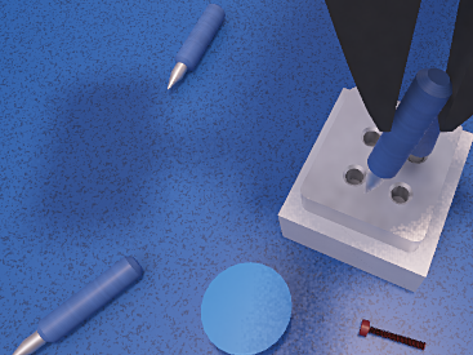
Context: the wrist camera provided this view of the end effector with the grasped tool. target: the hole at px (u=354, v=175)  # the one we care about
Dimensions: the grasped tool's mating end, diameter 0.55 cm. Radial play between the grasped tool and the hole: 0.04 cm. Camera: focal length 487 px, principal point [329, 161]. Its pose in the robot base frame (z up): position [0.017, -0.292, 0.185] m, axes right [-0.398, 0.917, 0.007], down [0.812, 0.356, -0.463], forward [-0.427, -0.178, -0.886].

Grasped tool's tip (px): [365, 192]
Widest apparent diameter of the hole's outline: 18 px
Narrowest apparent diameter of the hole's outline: 16 px
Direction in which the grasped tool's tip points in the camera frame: [-0.27, 0.57, 0.78]
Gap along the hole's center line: 9.2 mm
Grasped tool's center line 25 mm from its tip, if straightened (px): [371, 155]
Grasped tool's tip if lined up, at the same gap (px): [356, 163]
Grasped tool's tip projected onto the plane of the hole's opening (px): [363, 203]
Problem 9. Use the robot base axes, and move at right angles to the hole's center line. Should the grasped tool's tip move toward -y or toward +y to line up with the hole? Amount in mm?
6.6 mm -y
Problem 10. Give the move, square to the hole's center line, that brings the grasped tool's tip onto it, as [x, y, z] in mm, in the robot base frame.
[-8.7, -6.6, 0.0]
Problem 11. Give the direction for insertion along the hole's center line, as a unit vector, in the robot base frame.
[0.00, 0.00, -1.00]
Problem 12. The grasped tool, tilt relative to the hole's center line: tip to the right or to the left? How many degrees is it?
13.8° left
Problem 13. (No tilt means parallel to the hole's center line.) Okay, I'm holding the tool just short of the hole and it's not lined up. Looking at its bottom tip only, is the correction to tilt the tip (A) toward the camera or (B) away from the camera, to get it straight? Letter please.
B
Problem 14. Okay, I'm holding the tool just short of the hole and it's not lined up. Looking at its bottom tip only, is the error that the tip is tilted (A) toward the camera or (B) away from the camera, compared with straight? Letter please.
A
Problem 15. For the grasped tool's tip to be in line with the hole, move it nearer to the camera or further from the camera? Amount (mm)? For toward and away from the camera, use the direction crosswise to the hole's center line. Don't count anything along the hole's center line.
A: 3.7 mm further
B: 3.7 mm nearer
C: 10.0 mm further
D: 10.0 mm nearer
C
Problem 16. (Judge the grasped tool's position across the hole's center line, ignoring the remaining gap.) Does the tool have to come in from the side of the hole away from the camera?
No
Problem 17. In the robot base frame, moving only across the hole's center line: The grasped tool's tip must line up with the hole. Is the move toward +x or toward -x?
-x
